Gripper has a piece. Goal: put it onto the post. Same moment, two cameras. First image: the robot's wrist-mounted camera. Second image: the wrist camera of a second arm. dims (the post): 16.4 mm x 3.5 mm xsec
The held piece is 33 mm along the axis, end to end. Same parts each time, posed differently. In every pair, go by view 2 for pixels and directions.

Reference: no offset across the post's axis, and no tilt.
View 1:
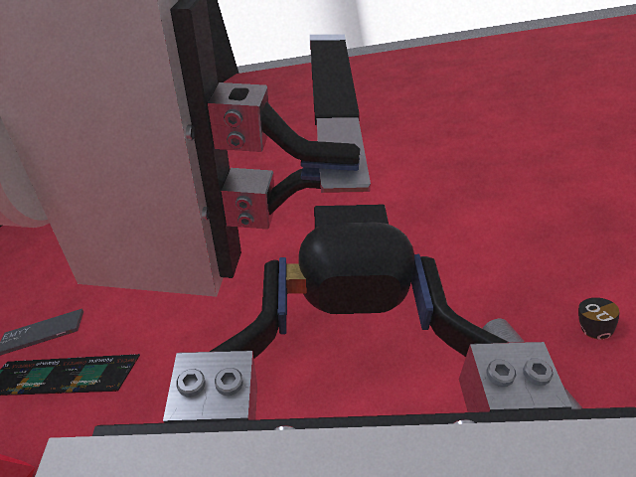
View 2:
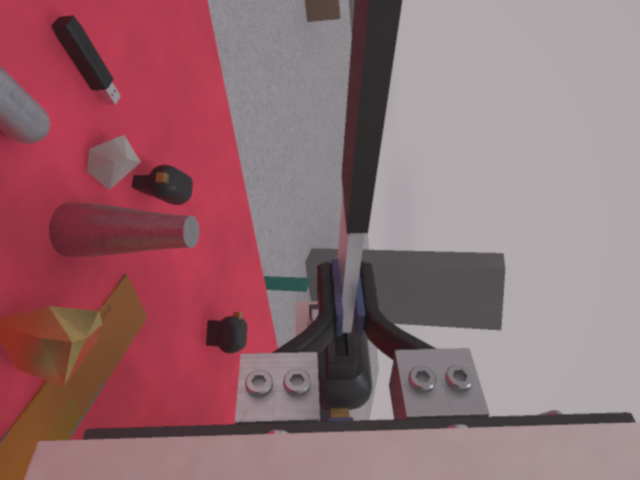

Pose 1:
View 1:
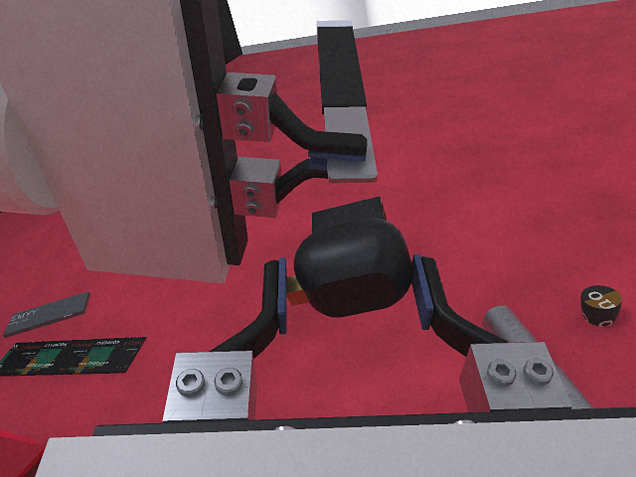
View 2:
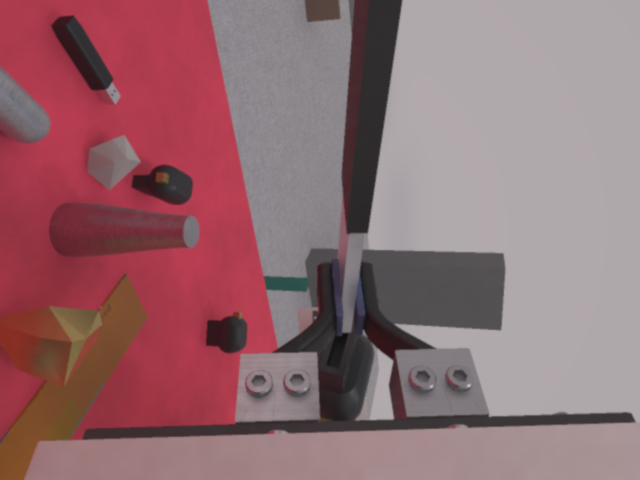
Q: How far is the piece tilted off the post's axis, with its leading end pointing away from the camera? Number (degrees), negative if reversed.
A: 1

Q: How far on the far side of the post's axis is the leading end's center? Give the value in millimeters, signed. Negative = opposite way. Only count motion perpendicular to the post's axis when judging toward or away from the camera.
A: -2.5

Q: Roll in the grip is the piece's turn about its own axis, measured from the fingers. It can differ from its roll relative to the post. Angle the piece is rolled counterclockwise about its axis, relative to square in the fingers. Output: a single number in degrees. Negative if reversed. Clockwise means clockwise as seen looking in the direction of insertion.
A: 18

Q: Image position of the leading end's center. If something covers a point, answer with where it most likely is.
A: (339, 342)

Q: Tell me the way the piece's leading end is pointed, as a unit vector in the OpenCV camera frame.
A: [0.01, -0.65, -0.76]

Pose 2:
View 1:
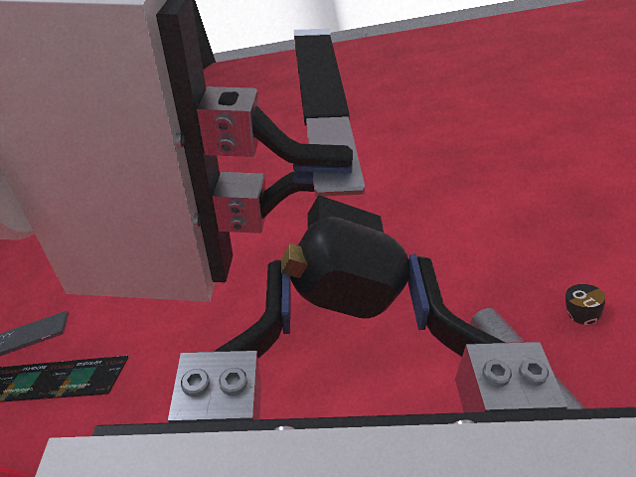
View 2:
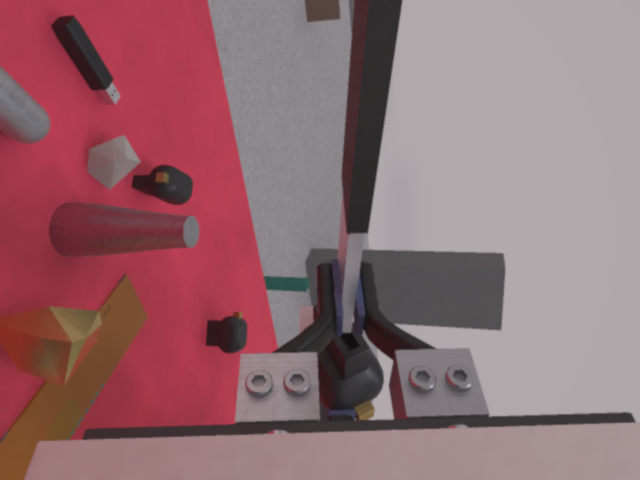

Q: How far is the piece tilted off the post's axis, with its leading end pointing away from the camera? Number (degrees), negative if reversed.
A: 3

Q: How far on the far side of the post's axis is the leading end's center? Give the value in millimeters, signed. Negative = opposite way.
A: 0.0

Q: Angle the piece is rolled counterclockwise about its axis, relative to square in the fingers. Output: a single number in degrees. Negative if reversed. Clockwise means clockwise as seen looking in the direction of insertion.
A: -25

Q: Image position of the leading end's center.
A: (340, 326)

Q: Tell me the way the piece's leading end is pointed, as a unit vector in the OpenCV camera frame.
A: [0.00, -0.68, -0.73]

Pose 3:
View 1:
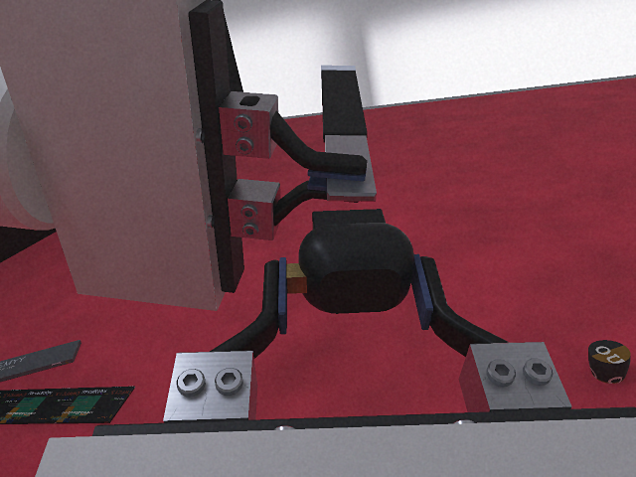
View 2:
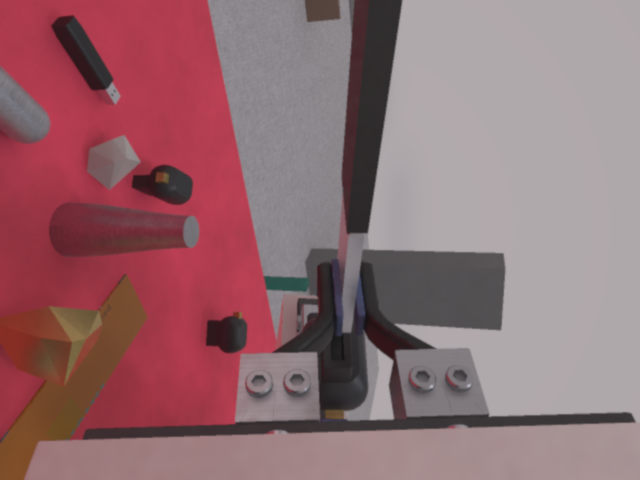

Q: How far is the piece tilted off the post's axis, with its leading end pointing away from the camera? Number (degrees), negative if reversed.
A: -3

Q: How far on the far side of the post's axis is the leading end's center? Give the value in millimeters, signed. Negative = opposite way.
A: -2.4

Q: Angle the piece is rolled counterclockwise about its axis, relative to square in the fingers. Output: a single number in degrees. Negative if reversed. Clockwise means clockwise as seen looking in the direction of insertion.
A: 0

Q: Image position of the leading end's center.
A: (336, 334)

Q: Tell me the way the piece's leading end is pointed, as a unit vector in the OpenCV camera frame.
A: [0.02, -0.59, -0.81]
